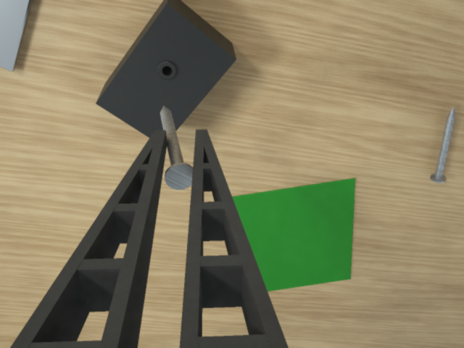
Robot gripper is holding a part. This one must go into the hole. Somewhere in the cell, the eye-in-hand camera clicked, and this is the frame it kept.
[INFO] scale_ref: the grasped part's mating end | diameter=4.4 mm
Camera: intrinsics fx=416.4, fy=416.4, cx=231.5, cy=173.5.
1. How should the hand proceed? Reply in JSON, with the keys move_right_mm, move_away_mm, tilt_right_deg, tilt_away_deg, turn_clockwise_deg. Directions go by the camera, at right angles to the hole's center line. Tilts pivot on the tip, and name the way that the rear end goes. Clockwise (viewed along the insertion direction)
{"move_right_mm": -0.9, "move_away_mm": -3.2, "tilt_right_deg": -9, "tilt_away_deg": 1, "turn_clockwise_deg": 0}
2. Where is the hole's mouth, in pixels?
[167, 70]
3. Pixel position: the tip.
[164, 106]
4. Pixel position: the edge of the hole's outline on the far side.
[166, 75]
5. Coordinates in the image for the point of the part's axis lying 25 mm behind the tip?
[170, 135]
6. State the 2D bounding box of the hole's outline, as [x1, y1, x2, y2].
[161, 66, 172, 75]
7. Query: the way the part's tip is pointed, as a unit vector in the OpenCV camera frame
[-0.23, -0.56, 0.80]
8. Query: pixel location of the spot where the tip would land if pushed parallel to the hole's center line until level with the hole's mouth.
[168, 77]
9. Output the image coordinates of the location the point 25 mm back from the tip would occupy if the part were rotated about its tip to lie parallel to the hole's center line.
[160, 135]
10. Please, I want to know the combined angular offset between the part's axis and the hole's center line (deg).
9
